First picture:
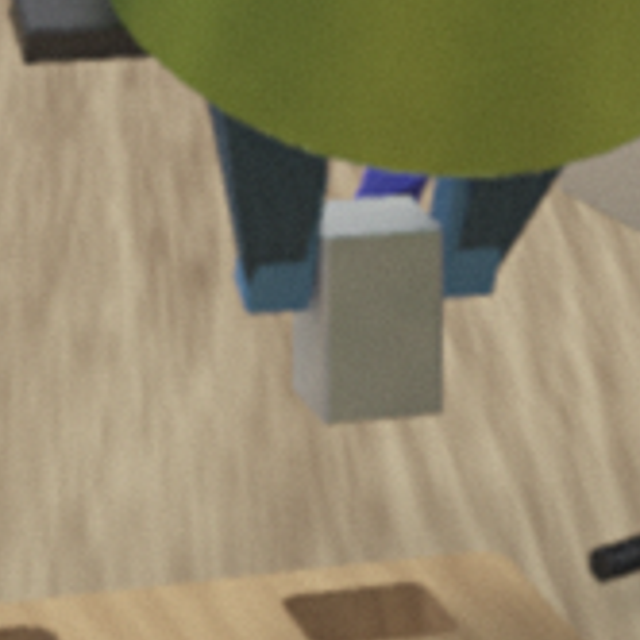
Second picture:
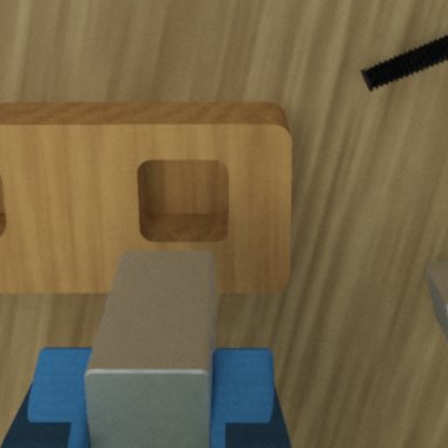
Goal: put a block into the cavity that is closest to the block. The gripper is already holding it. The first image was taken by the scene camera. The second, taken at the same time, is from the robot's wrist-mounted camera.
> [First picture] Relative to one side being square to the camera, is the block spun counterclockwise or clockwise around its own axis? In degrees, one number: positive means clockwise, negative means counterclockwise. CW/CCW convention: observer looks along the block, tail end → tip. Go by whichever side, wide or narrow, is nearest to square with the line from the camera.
-16
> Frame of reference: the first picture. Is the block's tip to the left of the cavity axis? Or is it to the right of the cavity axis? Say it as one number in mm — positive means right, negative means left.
0
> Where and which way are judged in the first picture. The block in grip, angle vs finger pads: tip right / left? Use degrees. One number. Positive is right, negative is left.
0
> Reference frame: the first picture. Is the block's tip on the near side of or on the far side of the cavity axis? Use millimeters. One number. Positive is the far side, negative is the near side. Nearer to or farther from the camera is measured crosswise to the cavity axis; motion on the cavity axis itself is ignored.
0
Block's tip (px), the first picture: (367, 401)
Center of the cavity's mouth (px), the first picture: (369, 614)
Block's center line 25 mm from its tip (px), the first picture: (366, 229)
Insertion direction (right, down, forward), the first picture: [-0.05, 0.94, 0.33]
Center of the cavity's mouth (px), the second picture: (183, 201)
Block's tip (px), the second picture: (169, 290)
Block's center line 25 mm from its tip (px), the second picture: (150, 411)
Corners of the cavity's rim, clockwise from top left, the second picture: (136, 159), (228, 159), (228, 242), (140, 242)
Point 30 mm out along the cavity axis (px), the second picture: (170, 285)
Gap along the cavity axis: 32 mm
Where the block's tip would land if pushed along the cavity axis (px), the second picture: (183, 200)
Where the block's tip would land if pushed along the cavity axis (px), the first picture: (369, 613)
